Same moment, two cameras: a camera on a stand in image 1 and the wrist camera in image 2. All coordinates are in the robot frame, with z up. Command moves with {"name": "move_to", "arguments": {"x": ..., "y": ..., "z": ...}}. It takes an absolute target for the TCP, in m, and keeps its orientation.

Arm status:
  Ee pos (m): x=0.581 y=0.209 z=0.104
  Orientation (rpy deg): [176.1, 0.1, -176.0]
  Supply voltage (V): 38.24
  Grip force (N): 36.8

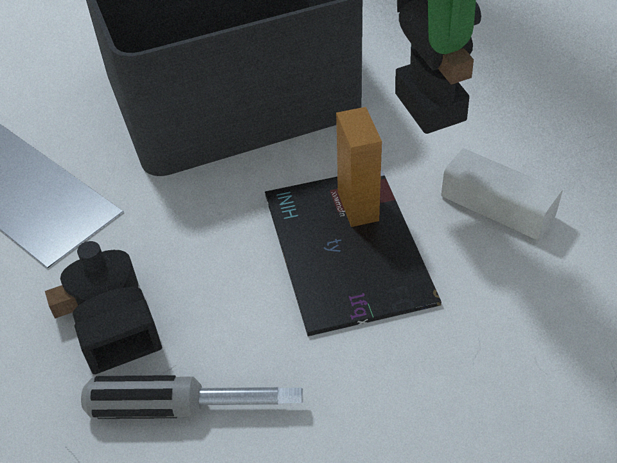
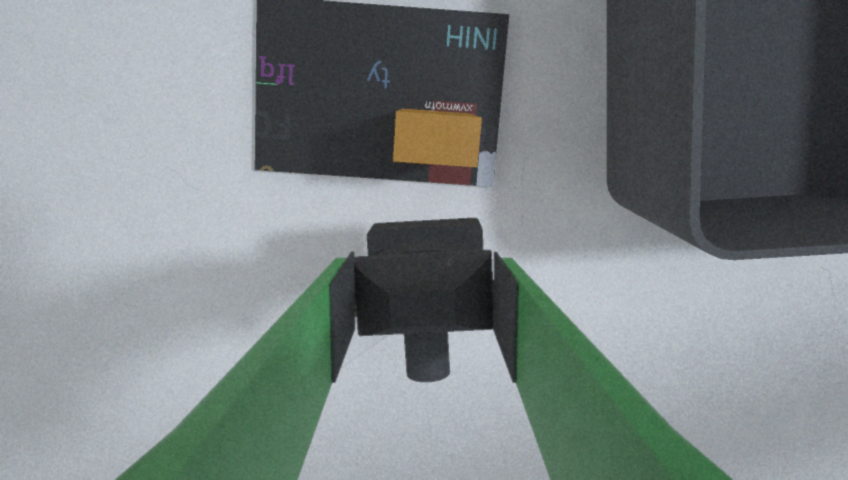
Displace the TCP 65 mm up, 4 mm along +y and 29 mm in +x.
{"name": "move_to", "arguments": {"x": 0.610, "y": 0.213, "z": 0.169}}

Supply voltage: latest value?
38.24 V
